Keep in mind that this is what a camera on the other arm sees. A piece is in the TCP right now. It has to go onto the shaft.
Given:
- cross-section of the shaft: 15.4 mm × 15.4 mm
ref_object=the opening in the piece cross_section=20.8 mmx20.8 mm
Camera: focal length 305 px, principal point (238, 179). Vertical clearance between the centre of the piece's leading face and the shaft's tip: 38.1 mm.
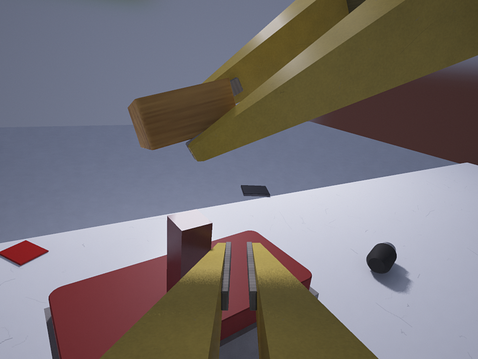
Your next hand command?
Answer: Tilt the piece's top 18 degrees right and 9 degrees towards the camera, pivoting on its leading end. Turn it 11 degrees counterclockwise, as seen from its top. Shift the piece 2.1 mm right. Then slide it straight on.

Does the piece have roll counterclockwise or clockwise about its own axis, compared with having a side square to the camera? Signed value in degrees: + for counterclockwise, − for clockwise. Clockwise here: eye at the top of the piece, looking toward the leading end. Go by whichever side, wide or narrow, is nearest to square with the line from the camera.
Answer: 14
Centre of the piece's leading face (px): (187, 136)
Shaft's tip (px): (189, 219)
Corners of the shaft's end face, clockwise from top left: (167, 215), (196, 209), (212, 222), (181, 230)
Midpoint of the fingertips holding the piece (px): (176, 138)
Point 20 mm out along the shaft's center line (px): (191, 178)
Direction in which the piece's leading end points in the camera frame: [0.25, 0.94, 0.24]
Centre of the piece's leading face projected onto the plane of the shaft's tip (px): (185, 218)
